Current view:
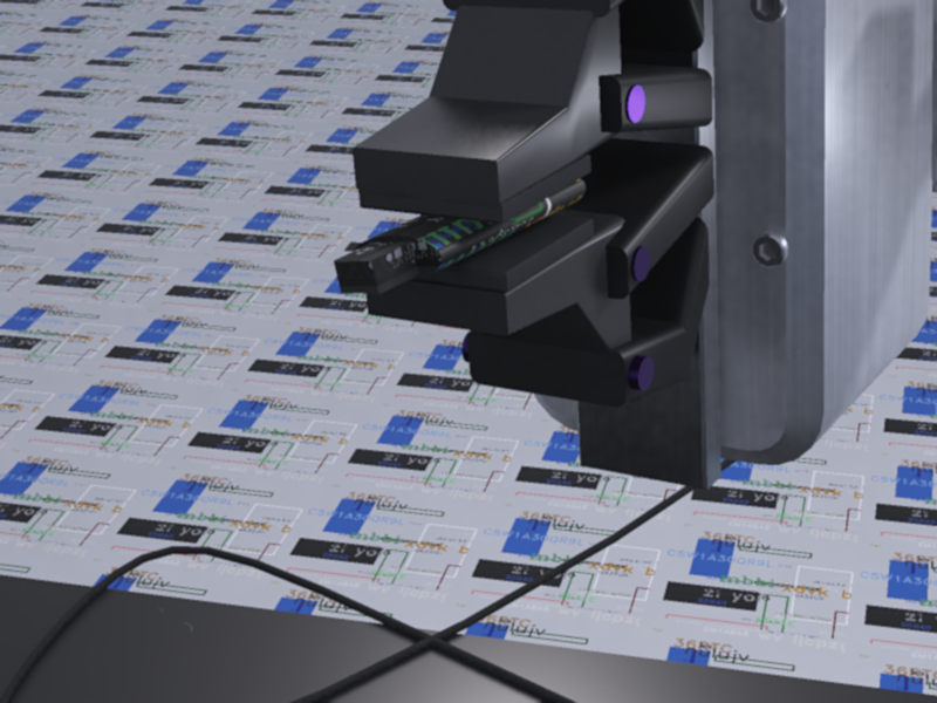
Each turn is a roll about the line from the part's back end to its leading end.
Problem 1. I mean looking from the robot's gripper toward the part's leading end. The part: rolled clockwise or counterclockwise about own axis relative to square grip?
clockwise
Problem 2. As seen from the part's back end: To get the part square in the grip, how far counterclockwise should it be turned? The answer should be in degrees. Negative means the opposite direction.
9
